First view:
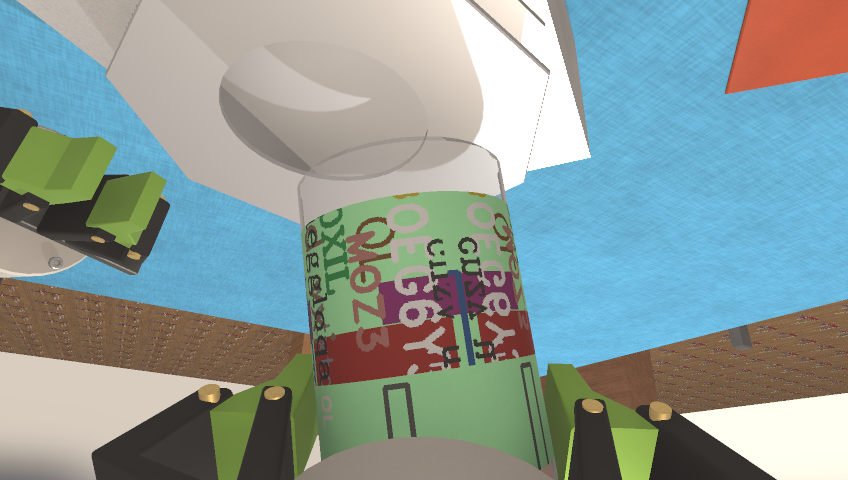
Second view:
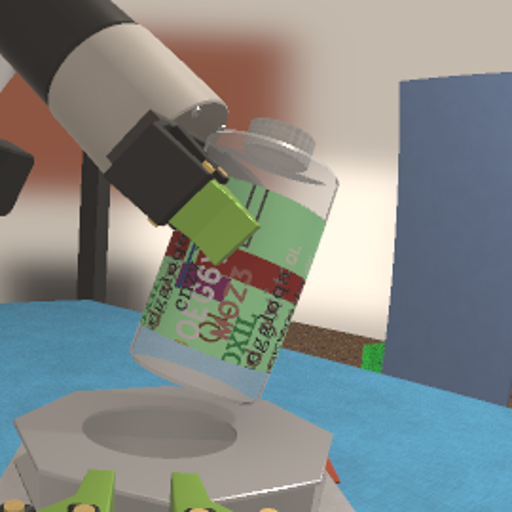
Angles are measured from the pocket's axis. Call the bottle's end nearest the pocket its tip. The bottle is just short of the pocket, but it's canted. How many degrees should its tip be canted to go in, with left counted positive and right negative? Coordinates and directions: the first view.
-13°
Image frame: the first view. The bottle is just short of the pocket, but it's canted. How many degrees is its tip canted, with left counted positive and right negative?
+13°
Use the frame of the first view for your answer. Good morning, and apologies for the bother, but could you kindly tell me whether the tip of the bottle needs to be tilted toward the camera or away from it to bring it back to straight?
Away
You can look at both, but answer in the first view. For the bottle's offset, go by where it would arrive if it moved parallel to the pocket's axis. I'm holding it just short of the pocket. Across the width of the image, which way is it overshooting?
To the right.
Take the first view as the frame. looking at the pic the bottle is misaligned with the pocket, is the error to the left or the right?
to the right
